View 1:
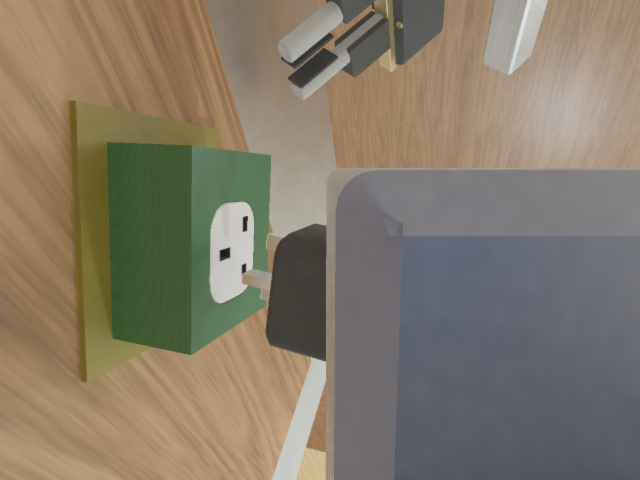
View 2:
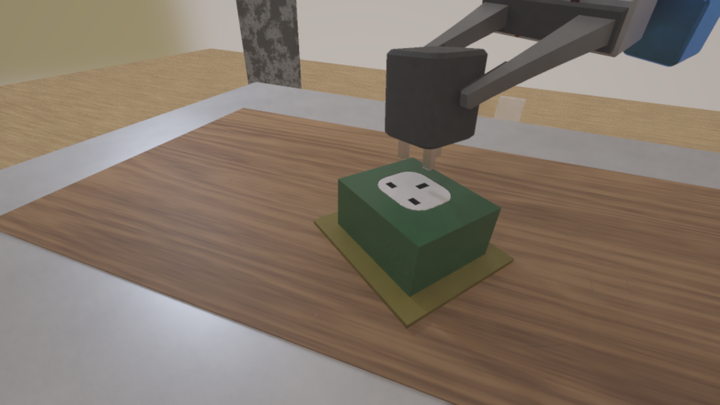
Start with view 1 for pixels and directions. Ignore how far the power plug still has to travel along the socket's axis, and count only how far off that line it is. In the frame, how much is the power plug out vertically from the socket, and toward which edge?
7 mm, toward the bottom edge
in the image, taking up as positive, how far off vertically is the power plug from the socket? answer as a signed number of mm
-7 mm
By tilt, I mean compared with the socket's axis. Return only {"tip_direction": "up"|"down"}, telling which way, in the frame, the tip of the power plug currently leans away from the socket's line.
{"tip_direction": "up"}
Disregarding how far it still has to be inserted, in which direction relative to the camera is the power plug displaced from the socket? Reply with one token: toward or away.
toward
